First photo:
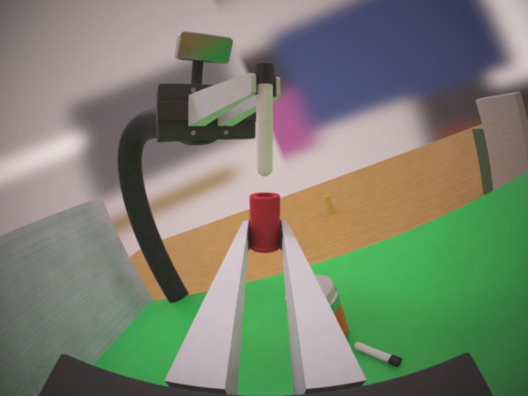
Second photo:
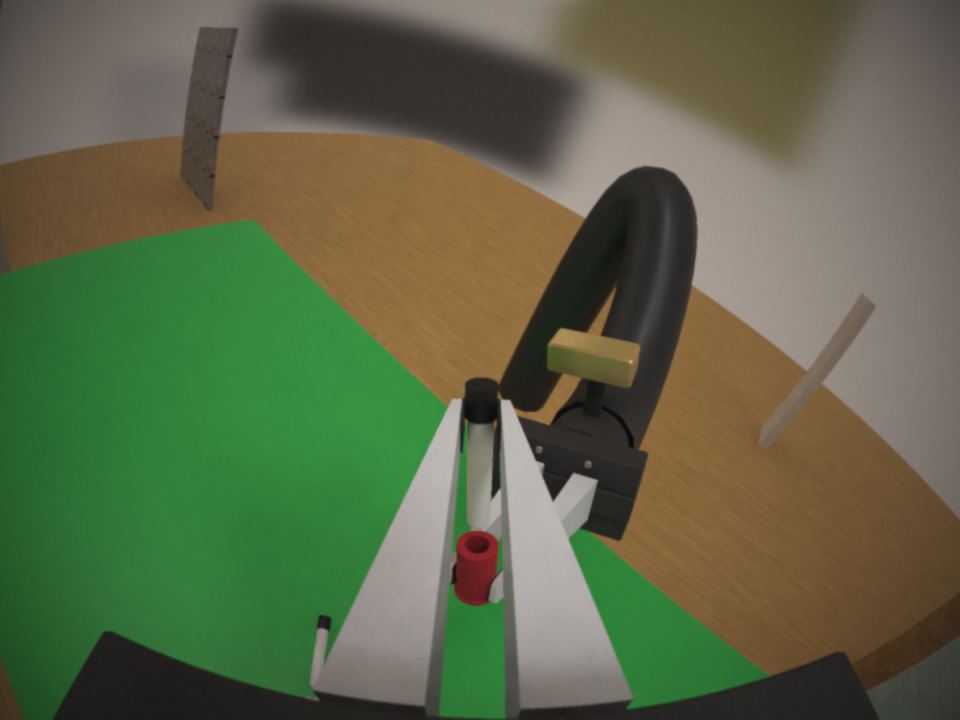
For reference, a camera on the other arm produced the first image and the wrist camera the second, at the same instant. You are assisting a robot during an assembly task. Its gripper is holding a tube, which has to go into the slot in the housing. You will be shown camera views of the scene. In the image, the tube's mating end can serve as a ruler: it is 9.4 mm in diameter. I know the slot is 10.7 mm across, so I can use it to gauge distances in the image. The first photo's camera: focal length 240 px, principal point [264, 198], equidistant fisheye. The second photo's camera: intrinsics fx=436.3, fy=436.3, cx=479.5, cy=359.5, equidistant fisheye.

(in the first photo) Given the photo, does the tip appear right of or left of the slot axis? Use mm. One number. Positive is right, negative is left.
0.0
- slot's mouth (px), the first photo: [264, 195]
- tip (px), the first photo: [264, 176]
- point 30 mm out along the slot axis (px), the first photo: [264, 143]
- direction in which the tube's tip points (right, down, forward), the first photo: [0.00, 0.97, 0.22]
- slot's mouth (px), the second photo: [477, 544]
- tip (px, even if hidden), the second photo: [478, 526]
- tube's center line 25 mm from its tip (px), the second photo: [479, 479]
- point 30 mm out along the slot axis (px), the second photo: [479, 492]
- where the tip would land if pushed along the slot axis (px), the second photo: [477, 544]
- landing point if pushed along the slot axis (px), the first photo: [264, 195]
